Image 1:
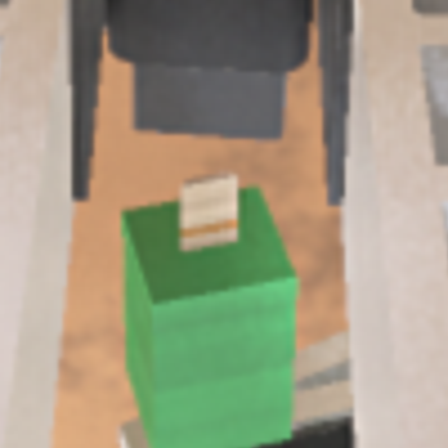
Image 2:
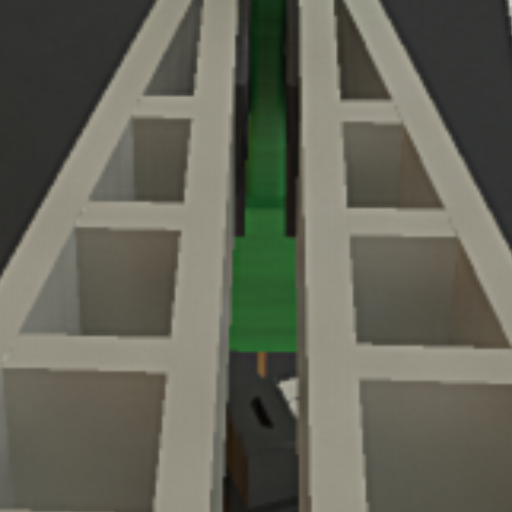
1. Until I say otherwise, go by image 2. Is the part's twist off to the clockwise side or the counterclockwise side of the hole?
clockwise
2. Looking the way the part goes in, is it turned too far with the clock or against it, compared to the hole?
With it
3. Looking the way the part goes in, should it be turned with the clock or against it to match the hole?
Against it
